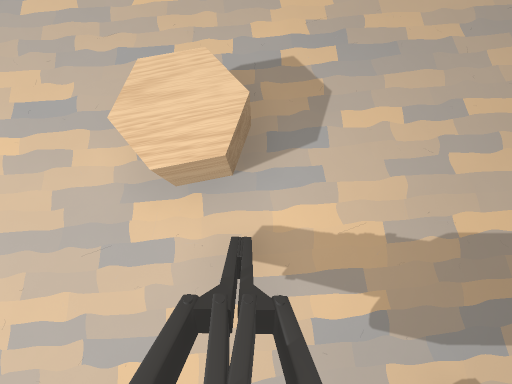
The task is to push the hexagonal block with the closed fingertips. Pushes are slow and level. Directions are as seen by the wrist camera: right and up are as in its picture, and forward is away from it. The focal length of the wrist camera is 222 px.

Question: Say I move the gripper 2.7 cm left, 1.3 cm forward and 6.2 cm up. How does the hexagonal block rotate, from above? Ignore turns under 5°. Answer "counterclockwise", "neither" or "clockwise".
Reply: neither
